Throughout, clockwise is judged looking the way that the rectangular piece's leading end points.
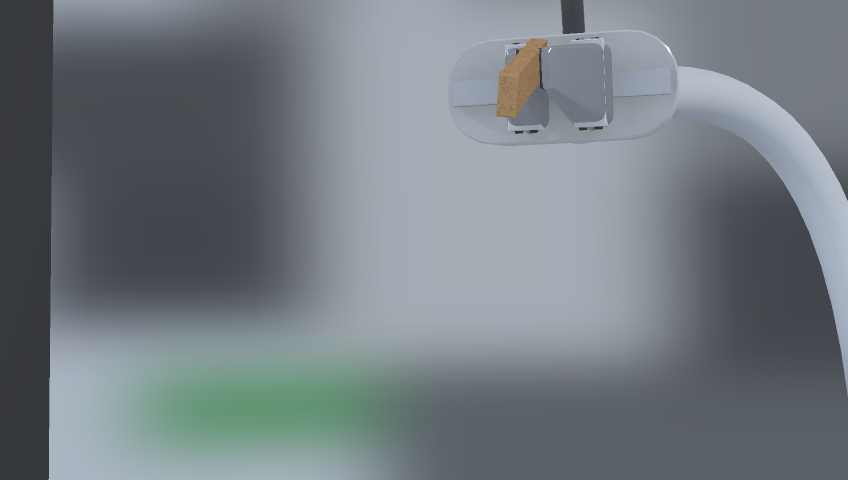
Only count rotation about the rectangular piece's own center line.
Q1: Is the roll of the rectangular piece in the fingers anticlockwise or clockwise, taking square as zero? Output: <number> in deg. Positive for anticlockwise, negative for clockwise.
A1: 9
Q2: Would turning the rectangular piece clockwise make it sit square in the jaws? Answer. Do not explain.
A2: yes
